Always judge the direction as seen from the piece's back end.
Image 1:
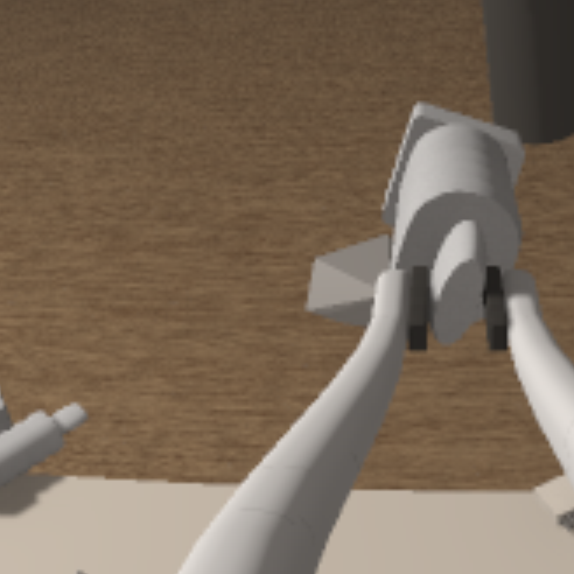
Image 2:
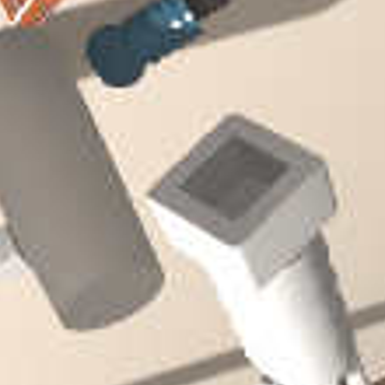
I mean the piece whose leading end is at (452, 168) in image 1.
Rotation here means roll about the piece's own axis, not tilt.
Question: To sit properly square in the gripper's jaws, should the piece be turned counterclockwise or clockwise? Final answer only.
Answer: counterclockwise

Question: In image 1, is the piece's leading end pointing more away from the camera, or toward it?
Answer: away
